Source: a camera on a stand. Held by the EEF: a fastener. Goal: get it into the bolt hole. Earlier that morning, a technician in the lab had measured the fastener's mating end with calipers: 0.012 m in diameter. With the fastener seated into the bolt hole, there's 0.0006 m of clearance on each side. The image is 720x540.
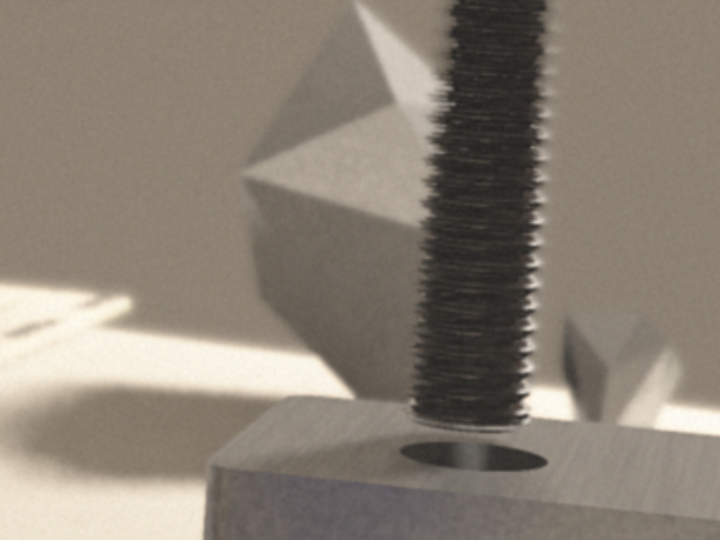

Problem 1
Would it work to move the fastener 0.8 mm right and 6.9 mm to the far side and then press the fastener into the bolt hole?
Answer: Not yet. That move goes the wrong way. Move the fastener 0.8 mm right and 6.9 mm to the near side. Then slide it straight in.
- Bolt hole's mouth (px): x=473, y=456
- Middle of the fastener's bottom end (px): x=467, y=421
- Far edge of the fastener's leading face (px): x=468, y=410
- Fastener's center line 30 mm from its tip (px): x=492, y=92
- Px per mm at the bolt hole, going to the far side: 2.1
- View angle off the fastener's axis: 80°
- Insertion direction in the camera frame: [-0.06, 0.99, 0.13]
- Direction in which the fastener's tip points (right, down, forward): [-0.06, 0.99, 0.13]
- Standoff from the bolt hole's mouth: 1.8 mm
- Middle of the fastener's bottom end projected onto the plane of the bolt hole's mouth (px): x=465, y=441
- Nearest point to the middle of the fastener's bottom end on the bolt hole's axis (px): x=475, y=435
